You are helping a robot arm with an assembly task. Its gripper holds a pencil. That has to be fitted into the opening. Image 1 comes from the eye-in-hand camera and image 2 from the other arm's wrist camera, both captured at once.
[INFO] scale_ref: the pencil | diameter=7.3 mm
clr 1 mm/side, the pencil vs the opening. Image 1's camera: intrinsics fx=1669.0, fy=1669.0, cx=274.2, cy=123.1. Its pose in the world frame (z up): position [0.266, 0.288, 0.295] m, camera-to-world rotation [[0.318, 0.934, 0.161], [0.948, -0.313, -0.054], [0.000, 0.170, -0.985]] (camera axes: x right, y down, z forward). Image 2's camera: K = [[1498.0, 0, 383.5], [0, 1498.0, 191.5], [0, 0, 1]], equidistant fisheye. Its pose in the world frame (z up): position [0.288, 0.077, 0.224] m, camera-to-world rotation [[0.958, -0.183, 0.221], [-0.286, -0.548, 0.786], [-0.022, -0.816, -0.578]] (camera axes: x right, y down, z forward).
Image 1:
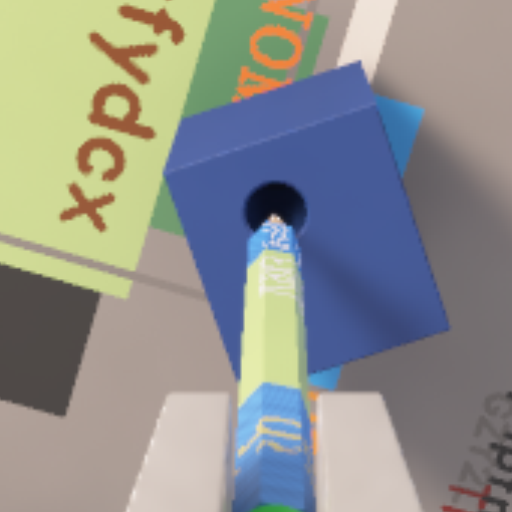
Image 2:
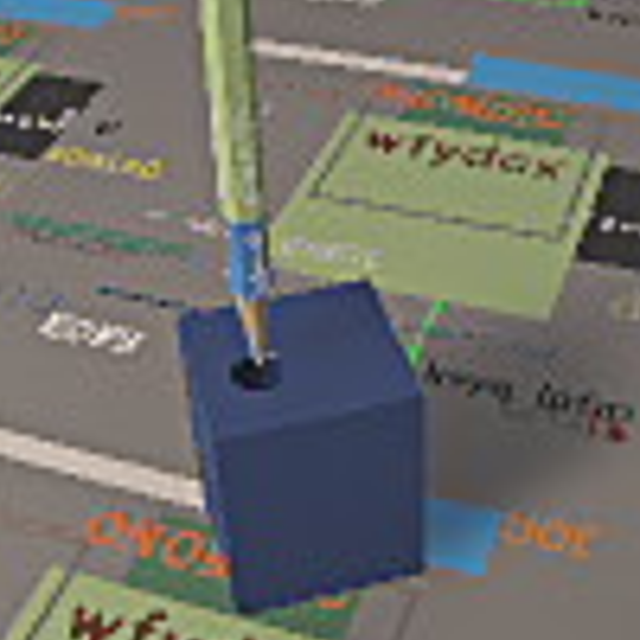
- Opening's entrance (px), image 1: (276, 213)
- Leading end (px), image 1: (274, 217)
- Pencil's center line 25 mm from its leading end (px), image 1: (274, 259)
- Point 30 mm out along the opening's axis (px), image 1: (276, 263)
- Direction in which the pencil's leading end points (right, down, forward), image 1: [0.00, -0.17, 0.99]
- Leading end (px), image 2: (259, 363)
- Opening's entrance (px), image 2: (259, 371)
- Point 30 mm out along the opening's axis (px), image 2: (245, 235)
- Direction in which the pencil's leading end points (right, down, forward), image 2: [0.02, 0.82, 0.58]
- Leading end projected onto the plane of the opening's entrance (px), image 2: (260, 372)
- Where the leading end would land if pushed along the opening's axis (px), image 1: (274, 214)
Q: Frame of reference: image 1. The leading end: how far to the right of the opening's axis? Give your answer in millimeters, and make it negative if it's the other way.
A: 0
